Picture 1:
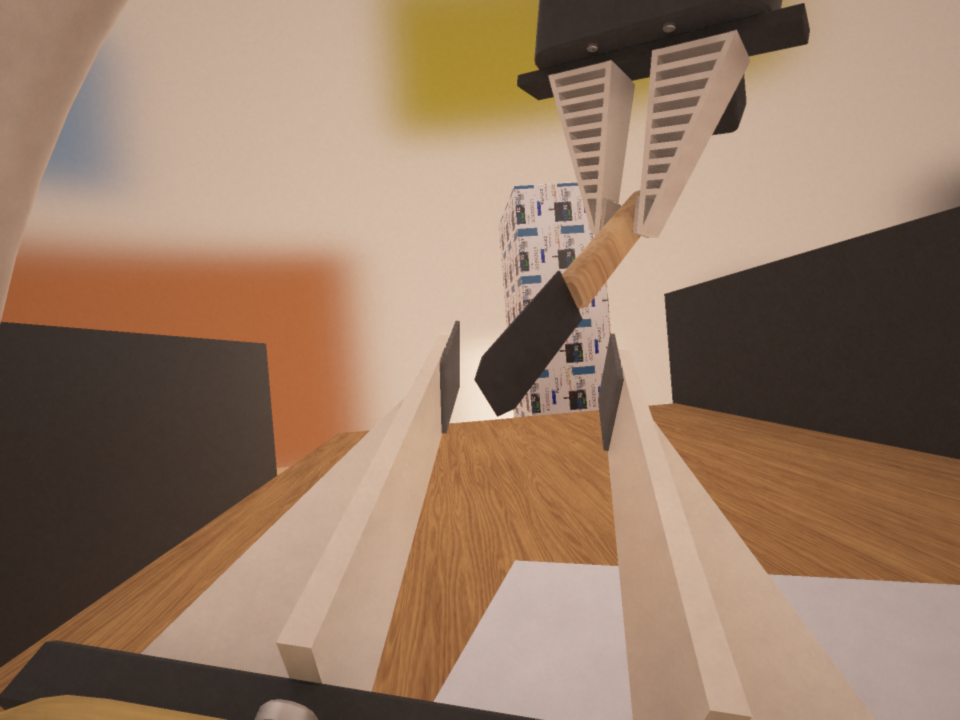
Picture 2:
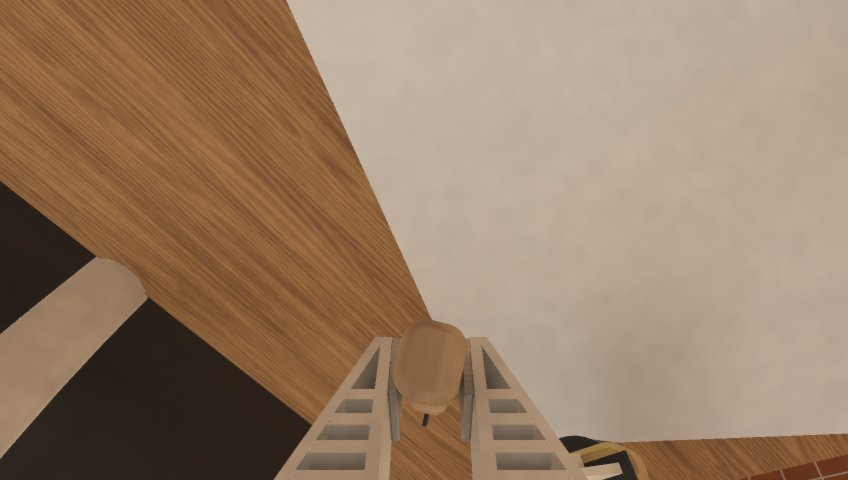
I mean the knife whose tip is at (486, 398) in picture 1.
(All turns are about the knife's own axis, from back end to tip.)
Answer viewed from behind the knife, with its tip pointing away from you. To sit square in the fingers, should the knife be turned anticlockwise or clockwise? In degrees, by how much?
14° anticlockwise
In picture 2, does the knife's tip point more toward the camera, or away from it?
away
